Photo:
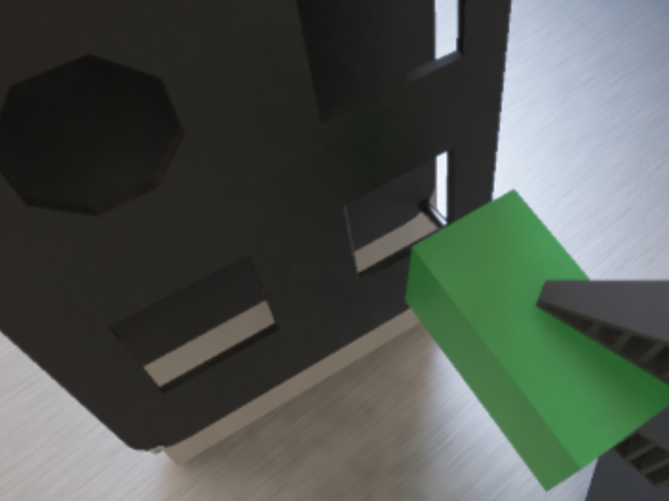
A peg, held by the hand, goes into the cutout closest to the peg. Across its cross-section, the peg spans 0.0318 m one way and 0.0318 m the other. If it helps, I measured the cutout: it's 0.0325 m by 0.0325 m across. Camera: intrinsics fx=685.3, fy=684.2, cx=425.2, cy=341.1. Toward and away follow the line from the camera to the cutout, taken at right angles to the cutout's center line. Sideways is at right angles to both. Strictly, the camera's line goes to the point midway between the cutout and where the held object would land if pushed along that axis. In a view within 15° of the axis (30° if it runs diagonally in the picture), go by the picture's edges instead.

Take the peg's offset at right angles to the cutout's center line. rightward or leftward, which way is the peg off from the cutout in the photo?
rightward
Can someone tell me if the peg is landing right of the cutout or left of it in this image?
It's landing right of it.
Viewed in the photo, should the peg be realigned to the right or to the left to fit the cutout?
Left
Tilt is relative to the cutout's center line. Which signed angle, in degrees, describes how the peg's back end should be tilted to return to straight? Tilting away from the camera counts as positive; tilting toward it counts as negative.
-9.5°
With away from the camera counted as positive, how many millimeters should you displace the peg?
-2.7 mm
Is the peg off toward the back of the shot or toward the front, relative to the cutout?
Toward the back
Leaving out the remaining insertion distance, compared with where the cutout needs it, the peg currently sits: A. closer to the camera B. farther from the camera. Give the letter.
B
